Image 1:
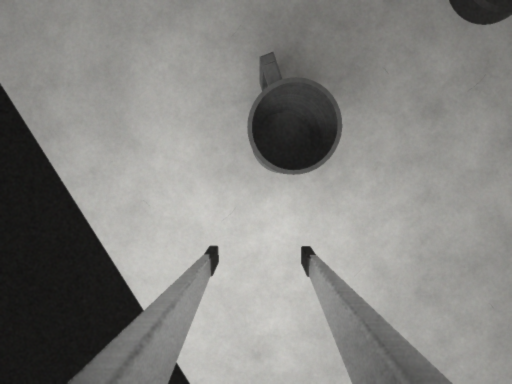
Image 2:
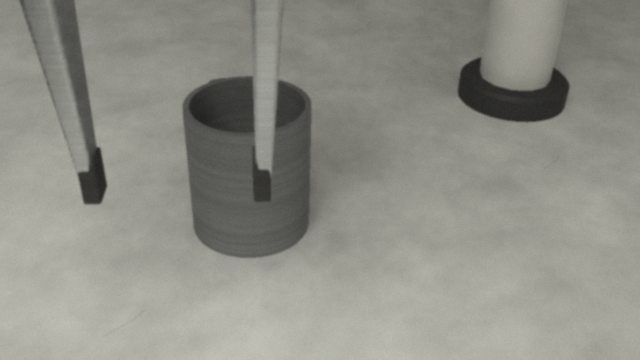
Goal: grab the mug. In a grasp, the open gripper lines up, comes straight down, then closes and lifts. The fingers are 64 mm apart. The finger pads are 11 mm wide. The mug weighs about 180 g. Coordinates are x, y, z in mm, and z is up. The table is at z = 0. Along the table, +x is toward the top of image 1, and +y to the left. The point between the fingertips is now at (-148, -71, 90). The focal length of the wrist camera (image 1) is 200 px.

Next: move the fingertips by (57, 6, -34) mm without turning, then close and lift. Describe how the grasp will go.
A finger hits the mug on the way in.

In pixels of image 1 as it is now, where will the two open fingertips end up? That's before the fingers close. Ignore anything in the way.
(218, 179) and (287, 179)

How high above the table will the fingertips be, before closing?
55 mm
